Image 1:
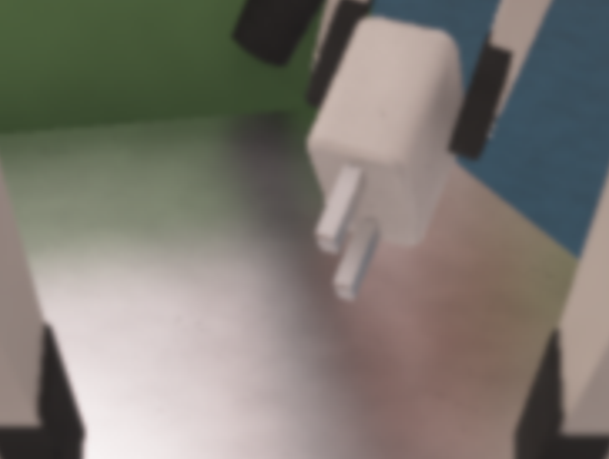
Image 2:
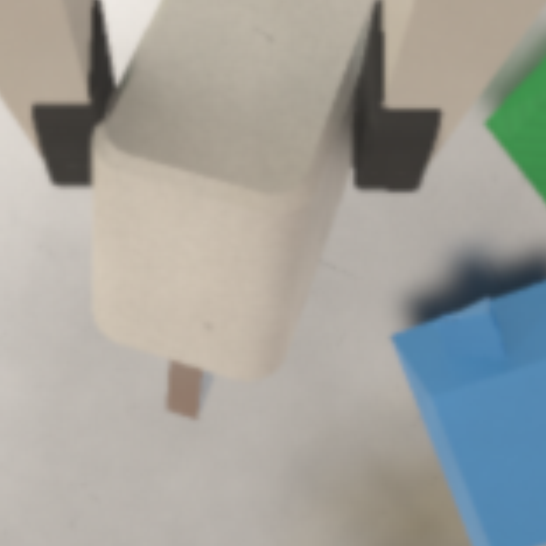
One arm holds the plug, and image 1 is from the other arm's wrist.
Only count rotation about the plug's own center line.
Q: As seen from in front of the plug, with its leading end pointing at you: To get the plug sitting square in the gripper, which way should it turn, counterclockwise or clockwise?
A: clockwise
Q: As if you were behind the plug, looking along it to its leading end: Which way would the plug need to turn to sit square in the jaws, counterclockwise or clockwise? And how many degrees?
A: 17 deg counterclockwise
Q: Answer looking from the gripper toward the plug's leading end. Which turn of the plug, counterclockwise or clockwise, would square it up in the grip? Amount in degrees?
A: 17 deg counterclockwise
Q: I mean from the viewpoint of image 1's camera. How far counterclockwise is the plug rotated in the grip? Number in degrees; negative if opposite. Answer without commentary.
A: 17
